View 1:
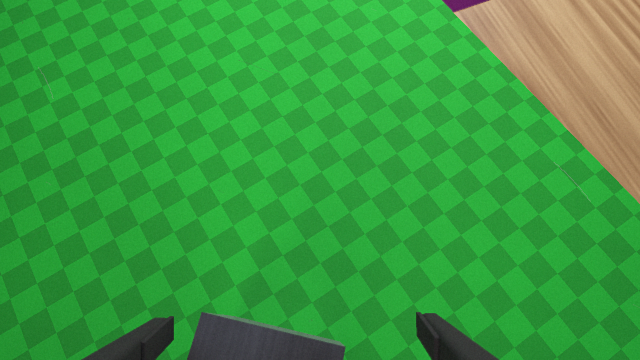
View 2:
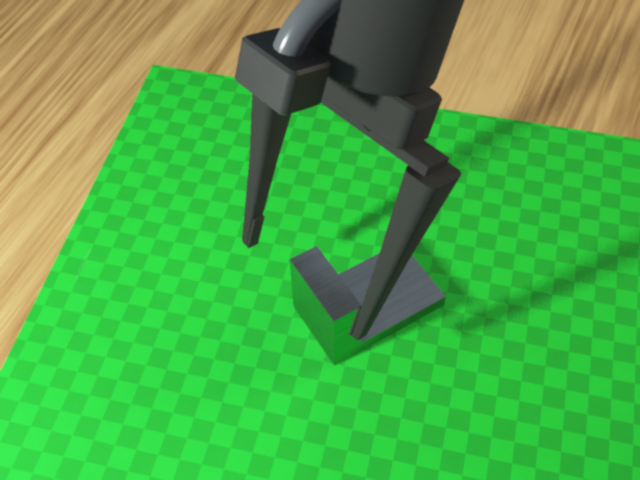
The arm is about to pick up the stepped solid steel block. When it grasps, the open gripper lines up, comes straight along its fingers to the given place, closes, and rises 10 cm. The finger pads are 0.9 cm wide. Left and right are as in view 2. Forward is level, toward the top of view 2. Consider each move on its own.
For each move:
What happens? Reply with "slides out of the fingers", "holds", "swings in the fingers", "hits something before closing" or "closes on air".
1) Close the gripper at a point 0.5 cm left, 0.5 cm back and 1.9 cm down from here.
slides out of the fingers
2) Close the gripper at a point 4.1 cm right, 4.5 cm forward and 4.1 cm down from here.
hits something before closing
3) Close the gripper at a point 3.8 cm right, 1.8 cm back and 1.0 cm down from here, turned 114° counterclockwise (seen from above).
slides out of the fingers
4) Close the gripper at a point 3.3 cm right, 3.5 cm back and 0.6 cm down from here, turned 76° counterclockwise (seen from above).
closes on air
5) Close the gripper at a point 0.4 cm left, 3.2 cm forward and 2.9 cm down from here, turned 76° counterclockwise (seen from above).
closes on air
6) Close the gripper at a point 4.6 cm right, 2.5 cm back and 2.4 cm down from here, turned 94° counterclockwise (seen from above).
slides out of the fingers
